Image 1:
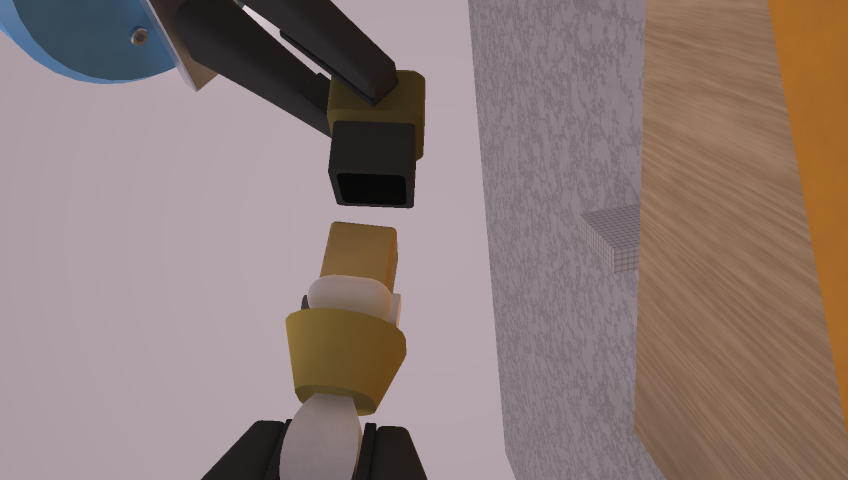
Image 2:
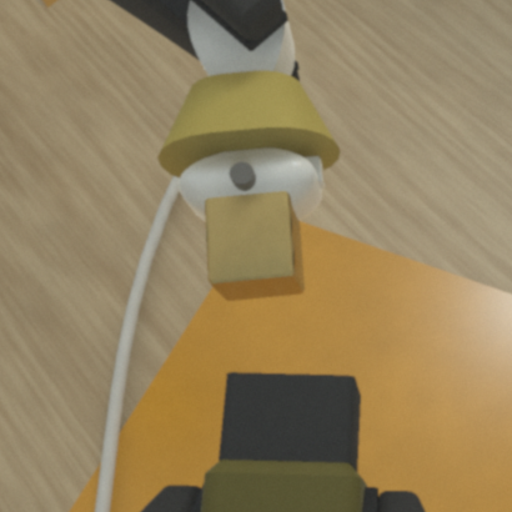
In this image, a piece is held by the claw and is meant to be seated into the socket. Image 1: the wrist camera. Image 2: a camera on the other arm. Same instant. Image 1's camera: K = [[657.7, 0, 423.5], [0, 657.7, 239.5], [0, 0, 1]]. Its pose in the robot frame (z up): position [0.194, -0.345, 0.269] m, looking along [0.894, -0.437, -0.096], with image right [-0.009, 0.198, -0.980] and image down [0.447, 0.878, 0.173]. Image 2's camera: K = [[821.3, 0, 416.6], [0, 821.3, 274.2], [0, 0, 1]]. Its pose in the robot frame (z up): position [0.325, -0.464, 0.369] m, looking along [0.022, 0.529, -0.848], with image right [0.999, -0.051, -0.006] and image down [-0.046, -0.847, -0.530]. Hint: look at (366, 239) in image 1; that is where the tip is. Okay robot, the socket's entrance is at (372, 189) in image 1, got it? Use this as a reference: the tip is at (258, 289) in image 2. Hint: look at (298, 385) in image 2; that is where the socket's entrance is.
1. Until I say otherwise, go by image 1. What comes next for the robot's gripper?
Tilt the piece's back end 5 degrees right and 7 degrees to the far side, pivoting on its tip. Move the piece 7 mm to the far side. Then guide it straight in.
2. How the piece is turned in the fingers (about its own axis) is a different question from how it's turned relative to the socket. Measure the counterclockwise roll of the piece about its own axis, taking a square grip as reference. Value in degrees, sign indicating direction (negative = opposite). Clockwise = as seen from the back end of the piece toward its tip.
0
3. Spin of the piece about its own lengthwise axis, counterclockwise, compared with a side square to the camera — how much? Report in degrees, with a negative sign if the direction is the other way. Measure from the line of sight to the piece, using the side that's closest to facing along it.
9
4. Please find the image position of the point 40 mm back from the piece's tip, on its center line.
(325, 457)
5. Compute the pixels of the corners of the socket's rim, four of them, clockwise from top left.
(335, 172), (405, 175), (406, 205), (343, 202)
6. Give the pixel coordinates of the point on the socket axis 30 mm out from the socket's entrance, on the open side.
(361, 332)
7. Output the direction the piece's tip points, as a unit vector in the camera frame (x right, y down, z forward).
[0.12, -0.86, 0.49]
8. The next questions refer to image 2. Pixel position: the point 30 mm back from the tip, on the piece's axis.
(247, 98)
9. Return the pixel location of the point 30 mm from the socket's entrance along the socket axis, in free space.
(311, 187)
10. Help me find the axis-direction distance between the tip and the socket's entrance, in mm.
14 mm
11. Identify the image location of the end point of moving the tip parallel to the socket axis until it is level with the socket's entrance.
(250, 384)
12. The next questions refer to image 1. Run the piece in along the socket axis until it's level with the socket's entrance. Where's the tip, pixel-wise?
(371, 174)
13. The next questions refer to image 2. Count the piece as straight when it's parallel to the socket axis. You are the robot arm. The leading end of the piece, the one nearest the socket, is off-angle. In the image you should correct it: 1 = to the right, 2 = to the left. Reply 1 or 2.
2
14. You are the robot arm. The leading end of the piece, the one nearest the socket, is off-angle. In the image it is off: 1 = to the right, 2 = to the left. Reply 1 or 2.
1
